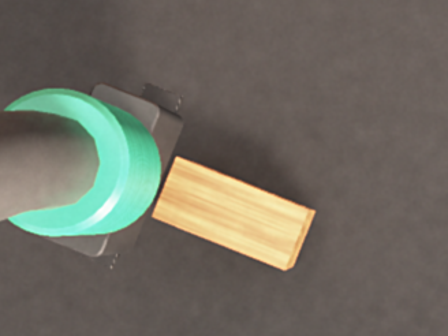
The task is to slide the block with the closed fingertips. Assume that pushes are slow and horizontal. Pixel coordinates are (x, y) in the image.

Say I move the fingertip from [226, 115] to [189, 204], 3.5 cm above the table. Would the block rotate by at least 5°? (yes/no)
yes
